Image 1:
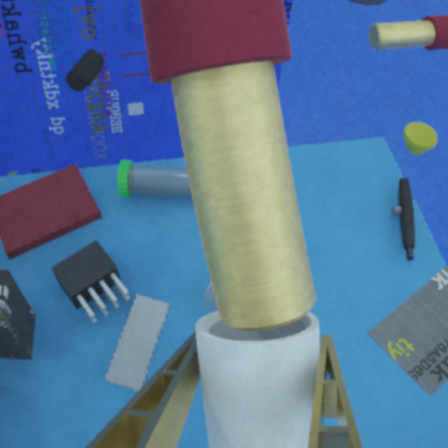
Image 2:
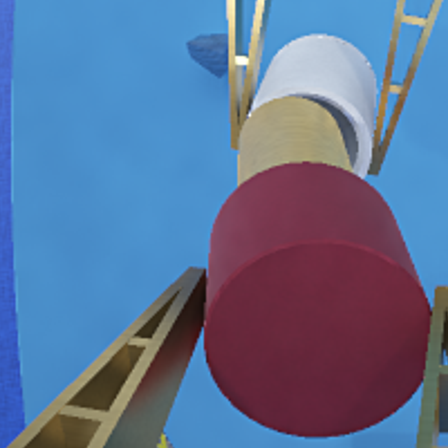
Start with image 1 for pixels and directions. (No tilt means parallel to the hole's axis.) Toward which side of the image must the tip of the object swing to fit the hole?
Left
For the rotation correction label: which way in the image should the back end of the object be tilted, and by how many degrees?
Right, 9°
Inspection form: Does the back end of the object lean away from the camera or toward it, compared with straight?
The back end leans 4° toward the camera.
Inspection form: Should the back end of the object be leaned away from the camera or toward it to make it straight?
The back end should be leaned 4° away from the camera.
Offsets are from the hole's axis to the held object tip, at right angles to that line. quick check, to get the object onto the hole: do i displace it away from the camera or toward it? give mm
away from the camera, 2 mm
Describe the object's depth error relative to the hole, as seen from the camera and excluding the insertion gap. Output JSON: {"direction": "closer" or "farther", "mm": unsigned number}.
{"direction": "closer", "mm": 2}
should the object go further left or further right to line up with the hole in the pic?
further left
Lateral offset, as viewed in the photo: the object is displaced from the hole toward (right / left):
Right
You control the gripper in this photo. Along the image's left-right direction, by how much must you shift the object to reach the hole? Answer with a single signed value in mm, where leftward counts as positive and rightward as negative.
+3 mm
